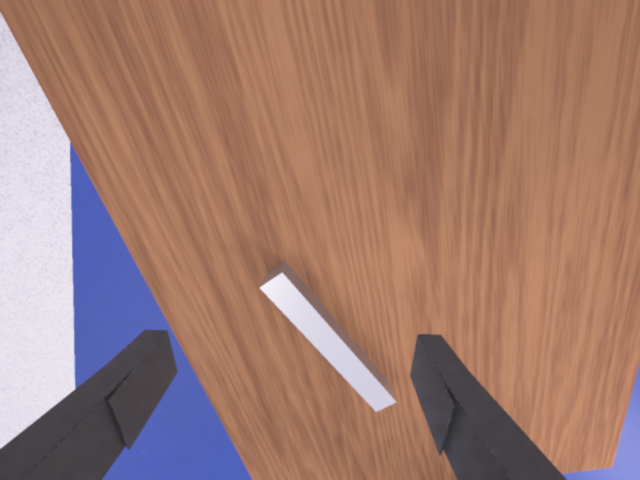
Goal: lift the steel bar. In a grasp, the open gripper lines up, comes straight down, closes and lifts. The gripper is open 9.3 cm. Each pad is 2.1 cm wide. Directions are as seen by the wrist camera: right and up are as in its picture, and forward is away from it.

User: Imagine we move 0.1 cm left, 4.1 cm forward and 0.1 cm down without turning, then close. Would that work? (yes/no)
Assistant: no

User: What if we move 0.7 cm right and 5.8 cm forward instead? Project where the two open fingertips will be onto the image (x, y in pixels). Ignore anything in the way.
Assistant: [237, 311] and [390, 313]

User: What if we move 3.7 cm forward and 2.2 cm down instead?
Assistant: [212, 363] and [387, 366]

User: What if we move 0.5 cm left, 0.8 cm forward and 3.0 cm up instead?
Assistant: [171, 272] and [393, 275]
